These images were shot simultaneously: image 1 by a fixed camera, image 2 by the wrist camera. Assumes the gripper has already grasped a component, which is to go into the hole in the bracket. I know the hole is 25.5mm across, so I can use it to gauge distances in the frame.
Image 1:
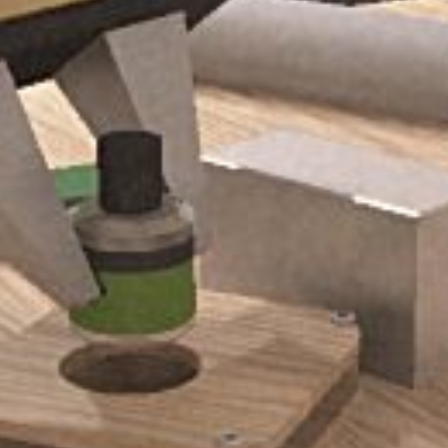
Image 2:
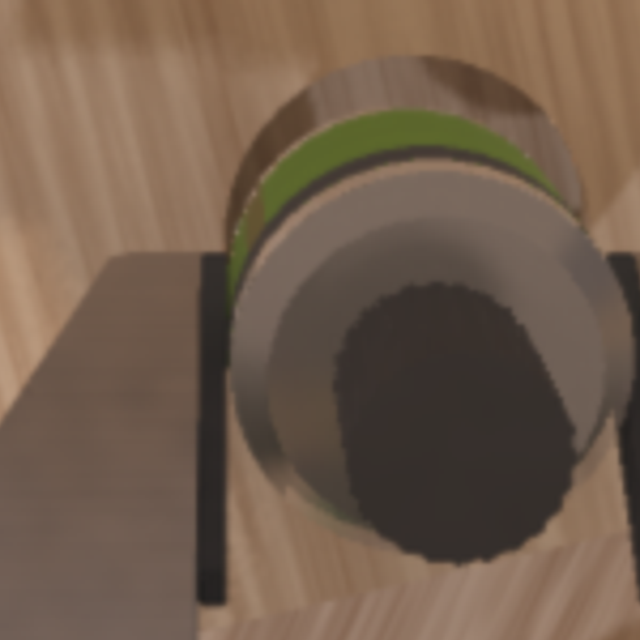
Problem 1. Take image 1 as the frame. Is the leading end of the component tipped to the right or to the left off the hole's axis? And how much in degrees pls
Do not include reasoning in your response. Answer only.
0°

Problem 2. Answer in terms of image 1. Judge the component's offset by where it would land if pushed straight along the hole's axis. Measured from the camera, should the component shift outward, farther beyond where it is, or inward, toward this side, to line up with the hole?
Inward

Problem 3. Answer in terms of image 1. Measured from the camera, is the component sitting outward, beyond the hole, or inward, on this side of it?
Outward
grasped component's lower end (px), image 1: [132, 330]
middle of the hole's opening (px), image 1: [130, 365]
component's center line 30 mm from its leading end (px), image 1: [129, 168]
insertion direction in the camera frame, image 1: [0.00, 0.97, 0.22]
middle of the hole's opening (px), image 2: [406, 237]
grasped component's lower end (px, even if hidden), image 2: [398, 267]
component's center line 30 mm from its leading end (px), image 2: [449, 422]
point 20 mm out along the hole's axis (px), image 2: [437, 321]
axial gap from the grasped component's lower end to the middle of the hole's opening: 6.1 mm
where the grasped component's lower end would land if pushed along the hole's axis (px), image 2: [390, 244]
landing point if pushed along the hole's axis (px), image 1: [132, 362]
